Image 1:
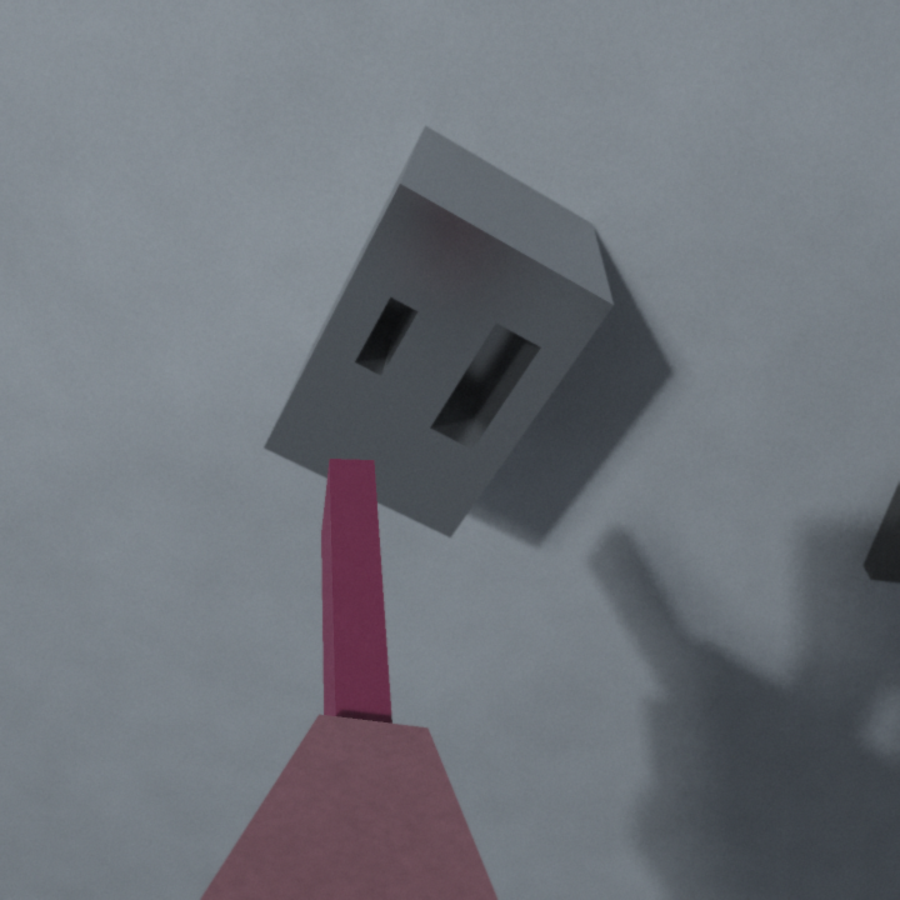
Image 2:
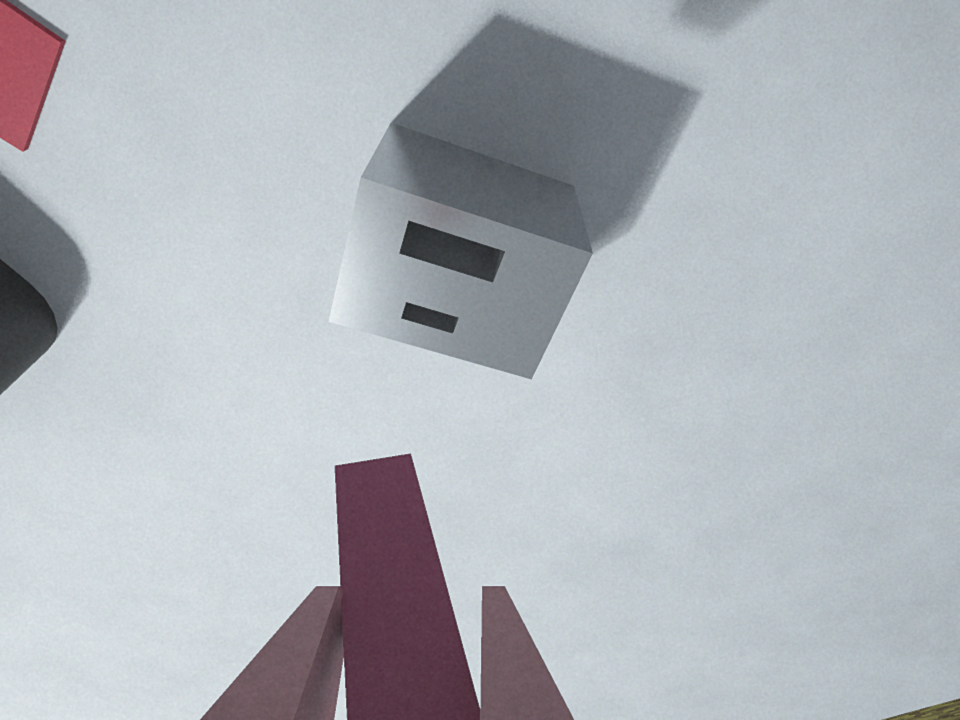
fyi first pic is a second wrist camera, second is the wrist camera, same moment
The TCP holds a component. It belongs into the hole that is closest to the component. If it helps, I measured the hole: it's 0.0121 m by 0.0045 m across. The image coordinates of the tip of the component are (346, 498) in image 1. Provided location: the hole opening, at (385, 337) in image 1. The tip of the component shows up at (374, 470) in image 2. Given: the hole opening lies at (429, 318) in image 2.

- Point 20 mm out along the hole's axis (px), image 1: (366, 400)
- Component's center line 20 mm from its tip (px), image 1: (353, 683)
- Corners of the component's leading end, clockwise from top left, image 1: (329, 458), (374, 460), (361, 533), (321, 533)
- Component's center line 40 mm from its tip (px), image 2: (409, 691)
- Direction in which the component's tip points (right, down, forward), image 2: [-0.24, -0.37, 0.90]
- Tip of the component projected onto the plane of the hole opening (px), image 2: (411, 311)
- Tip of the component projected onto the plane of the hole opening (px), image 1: (400, 314)
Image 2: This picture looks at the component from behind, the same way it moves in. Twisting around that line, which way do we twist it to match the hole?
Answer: Clockwise.
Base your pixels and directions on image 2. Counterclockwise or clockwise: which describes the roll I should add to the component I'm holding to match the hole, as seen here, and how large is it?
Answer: Clockwise, 19°.
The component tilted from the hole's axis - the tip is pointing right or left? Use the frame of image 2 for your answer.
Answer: Left
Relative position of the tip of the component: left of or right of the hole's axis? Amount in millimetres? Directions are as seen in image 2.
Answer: Left, 4 mm
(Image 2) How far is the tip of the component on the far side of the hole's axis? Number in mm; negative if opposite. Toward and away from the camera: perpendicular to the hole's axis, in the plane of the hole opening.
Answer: -1
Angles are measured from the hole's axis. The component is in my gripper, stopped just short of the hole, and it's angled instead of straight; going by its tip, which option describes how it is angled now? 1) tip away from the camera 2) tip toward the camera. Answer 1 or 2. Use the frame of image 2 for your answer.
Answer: 1
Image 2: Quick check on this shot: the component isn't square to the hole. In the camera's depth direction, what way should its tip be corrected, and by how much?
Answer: Toward the camera, 16°
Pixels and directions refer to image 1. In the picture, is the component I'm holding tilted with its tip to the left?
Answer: Yes
